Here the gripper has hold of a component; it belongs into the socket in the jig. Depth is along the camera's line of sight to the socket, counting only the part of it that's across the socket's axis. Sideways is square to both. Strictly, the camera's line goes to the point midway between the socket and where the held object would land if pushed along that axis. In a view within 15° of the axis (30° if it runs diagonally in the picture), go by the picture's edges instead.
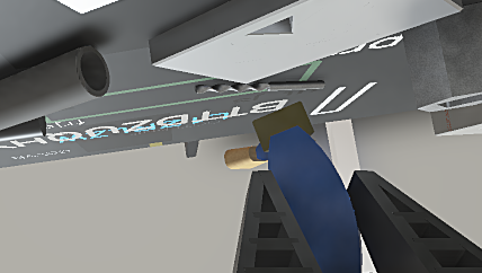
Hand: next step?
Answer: Tilt the component's tail end 12 deg left and 7 deg to the far side, pivoting on its tip. Roll it 22 deg counterclockwise, as seen from its tail end. Move the component 3.4 mm right and 2.9 mm to the far side. Then guide it straight in.
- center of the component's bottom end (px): (278, 114)
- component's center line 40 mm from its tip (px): (337, 258)
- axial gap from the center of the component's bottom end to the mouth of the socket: 24.5 mm
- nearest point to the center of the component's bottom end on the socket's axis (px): (291, 114)
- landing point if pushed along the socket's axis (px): (263, 27)
